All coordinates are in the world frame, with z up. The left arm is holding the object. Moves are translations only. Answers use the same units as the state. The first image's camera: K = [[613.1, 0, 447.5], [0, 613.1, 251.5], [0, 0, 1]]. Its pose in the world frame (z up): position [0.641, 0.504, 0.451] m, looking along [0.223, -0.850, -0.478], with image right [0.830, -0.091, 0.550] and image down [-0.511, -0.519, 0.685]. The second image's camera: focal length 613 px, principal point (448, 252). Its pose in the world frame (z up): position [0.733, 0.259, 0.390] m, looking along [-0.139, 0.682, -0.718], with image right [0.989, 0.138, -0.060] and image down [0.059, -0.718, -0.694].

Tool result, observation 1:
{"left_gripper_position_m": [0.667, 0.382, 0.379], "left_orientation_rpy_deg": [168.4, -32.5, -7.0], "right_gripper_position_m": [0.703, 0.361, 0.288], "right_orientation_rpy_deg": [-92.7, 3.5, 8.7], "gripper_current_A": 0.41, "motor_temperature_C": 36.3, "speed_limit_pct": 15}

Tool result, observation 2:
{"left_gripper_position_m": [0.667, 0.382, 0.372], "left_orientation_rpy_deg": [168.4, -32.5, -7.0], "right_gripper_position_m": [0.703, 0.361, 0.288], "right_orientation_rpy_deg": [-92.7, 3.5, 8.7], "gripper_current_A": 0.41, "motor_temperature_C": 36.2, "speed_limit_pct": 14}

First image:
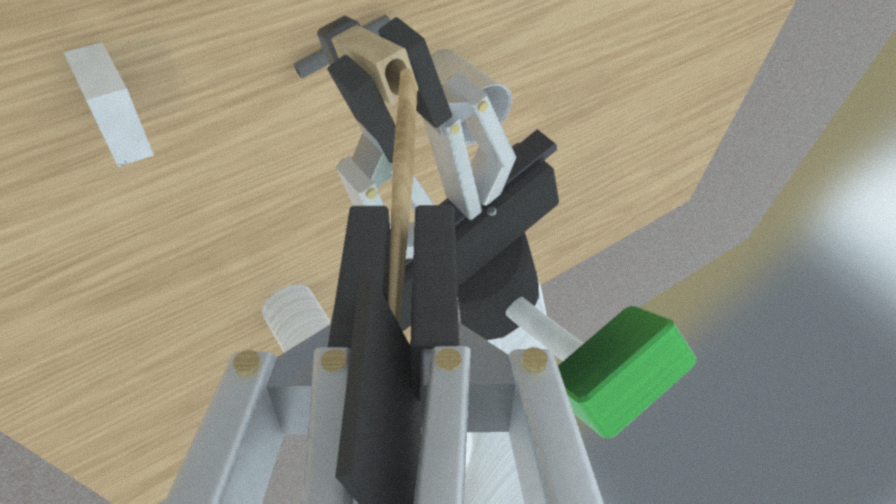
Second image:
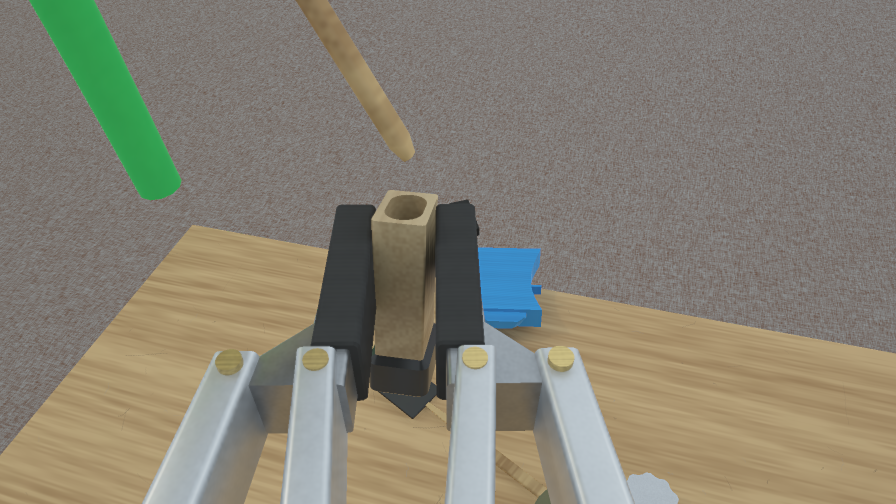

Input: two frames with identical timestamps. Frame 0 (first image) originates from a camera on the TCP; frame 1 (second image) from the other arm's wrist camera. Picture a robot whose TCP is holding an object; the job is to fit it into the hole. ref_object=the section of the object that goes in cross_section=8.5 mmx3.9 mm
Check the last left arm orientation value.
[168.4, -32.5, -7.0]
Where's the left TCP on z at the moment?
0.372
